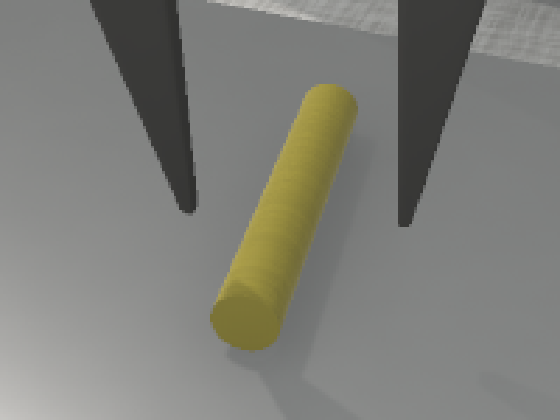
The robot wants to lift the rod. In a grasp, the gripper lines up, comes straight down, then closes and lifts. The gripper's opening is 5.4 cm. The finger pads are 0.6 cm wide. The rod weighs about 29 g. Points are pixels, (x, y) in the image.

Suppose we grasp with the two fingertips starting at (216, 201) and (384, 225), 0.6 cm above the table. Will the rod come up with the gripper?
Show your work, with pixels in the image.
Way in: clear.
The fingers overlap it by 1.3 cm from their tips.
Width at the pads: 1.8 cm
Once gripped, the pads press on it head-on.
Weight: about 29 g
Center of mass: (293, 201), 0.0 cm horizontally from the middle of where it's gripped
The pads can hold that.
Answer: Yes.
